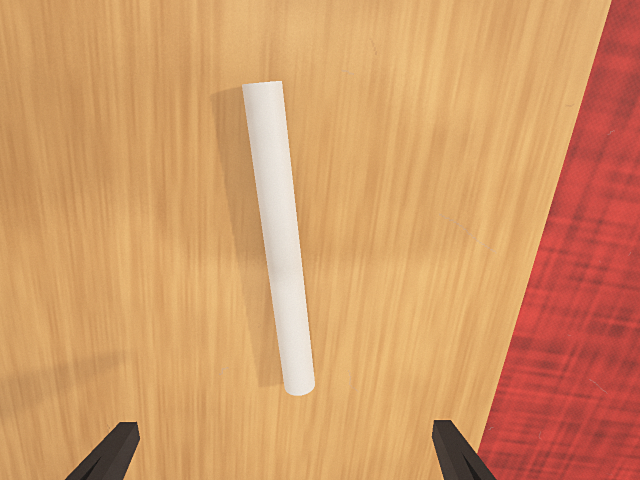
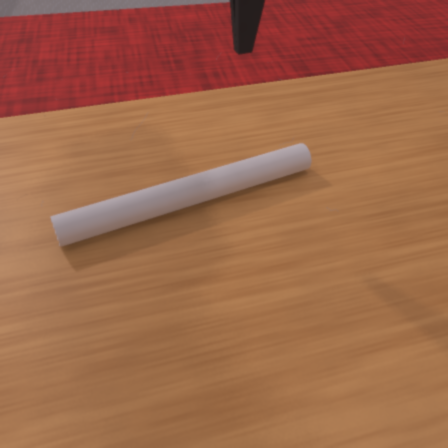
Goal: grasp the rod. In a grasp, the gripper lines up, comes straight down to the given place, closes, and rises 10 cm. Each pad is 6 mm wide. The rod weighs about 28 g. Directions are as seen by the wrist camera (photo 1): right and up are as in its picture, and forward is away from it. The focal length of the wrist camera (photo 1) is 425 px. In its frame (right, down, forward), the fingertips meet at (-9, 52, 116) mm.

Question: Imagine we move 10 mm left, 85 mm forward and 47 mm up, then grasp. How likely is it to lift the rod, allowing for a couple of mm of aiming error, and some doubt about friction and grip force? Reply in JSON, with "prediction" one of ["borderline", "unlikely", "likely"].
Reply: {"prediction": "likely"}
